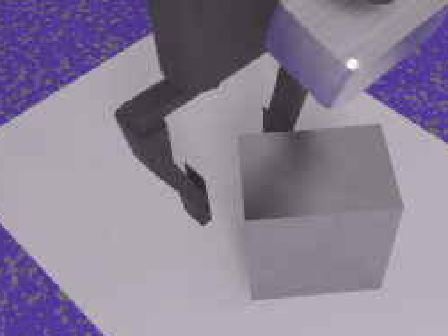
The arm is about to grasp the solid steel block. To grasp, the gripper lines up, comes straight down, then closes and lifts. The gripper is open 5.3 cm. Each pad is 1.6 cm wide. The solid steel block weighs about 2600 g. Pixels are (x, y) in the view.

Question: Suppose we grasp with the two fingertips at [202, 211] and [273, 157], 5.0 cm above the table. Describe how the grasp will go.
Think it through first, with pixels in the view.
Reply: Way in: clear.
The fingers overlap it by 3.3 cm from their tips.
They meet a corner or a slope.
That's too steep for friction to hold.
Answer: It slips out of the fingers as they lift.
